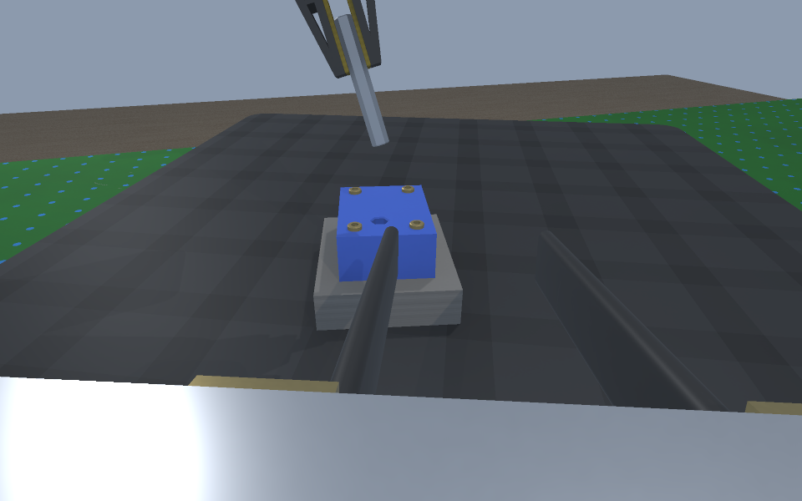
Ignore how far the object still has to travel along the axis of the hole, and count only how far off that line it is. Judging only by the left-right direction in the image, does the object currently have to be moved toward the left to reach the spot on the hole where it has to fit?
Yes
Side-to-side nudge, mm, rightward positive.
-1 mm
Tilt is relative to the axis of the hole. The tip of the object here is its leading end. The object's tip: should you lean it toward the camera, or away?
away
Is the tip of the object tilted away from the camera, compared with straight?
No
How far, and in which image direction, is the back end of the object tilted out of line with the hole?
16° to the left
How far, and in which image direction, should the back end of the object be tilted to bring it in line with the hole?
16° to the right
